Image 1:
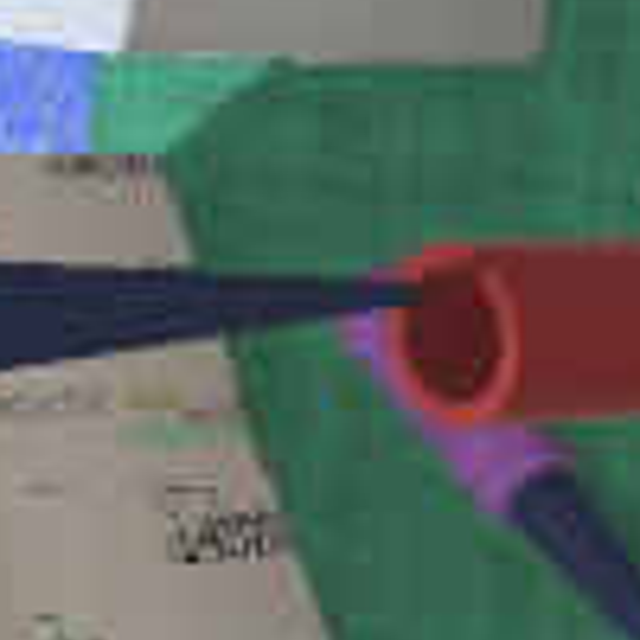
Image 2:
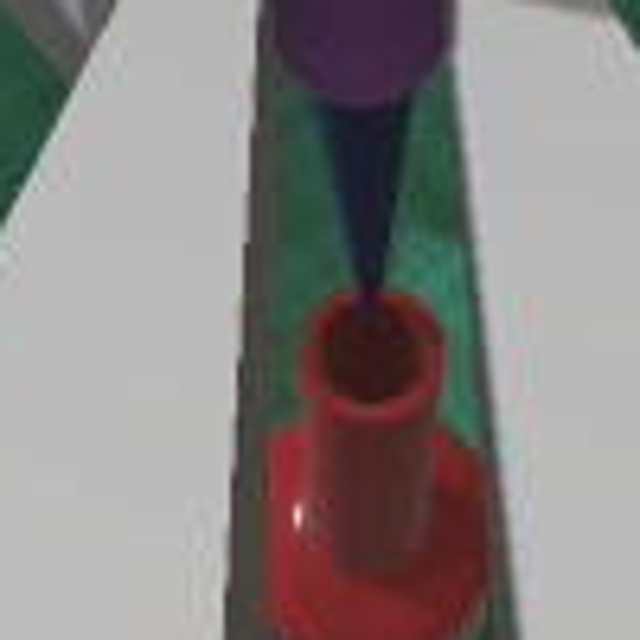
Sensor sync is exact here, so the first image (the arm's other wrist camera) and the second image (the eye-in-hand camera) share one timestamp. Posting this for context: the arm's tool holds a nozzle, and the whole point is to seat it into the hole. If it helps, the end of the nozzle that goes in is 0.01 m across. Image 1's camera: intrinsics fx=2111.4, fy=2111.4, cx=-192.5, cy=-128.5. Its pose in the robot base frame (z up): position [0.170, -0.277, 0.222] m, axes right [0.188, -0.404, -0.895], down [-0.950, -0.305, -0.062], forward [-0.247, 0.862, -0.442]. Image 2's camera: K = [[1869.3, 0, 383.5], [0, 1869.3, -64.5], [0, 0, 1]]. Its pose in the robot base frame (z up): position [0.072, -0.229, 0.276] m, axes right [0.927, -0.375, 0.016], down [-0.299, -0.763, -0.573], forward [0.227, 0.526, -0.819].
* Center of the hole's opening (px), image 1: (450, 334)
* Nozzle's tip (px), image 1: (408, 293)
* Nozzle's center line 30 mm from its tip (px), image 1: (104, 310)
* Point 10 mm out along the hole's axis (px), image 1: (355, 338)
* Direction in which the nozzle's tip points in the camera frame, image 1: [0.90, 0.04, 0.43]
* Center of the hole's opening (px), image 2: (370, 349)
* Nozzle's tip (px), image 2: (369, 303)
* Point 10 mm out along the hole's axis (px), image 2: (372, 309)
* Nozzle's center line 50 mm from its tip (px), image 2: (360, 47)
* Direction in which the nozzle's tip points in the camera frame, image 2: [0.01, 0.57, 0.82]
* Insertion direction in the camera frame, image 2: [-0.02, 0.57, 0.82]
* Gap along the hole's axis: 1.4 mm
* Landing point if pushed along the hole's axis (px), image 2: (369, 308)
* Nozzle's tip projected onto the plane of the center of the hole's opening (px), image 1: (421, 293)

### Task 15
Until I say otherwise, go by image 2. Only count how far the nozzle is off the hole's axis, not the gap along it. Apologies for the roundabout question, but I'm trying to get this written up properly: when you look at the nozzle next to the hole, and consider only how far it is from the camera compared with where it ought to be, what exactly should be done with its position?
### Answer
Move it closer to the camera

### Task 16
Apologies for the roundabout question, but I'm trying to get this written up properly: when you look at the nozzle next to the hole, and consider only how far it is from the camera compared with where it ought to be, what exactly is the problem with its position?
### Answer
It's too far from the camera

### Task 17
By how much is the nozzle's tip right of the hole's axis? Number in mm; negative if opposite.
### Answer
-0.2

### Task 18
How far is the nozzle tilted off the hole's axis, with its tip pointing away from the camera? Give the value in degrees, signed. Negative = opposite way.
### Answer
0

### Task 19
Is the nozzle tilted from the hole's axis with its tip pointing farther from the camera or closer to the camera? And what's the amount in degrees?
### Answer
0°

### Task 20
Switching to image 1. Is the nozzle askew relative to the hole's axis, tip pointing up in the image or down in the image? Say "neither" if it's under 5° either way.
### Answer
neither
